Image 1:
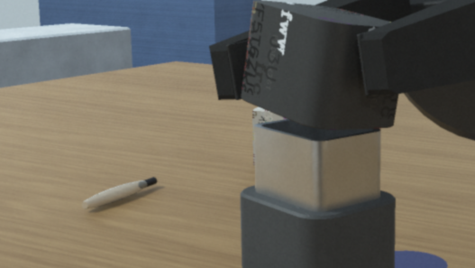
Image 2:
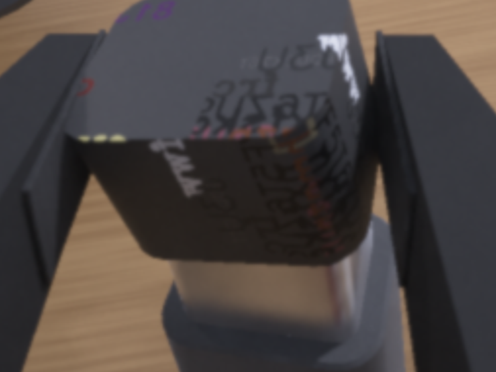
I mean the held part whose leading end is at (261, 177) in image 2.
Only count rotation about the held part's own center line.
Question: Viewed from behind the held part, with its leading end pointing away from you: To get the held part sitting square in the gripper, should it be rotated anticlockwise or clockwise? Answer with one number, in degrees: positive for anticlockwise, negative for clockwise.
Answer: 12
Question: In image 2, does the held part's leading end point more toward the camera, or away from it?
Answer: Away
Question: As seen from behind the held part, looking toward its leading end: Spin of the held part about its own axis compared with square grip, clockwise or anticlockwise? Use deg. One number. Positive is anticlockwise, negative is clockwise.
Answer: -12
